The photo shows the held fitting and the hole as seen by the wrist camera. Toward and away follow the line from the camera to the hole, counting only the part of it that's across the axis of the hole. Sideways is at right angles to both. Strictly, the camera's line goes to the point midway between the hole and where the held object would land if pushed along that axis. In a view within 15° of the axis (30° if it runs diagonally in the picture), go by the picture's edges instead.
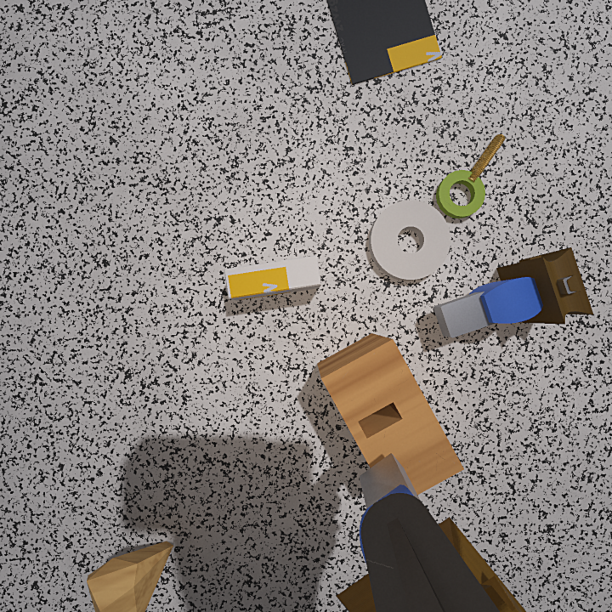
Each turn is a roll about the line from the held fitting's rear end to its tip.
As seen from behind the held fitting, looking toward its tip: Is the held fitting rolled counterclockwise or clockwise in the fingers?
Counterclockwise

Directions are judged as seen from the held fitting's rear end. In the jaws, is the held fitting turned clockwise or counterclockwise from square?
Counterclockwise
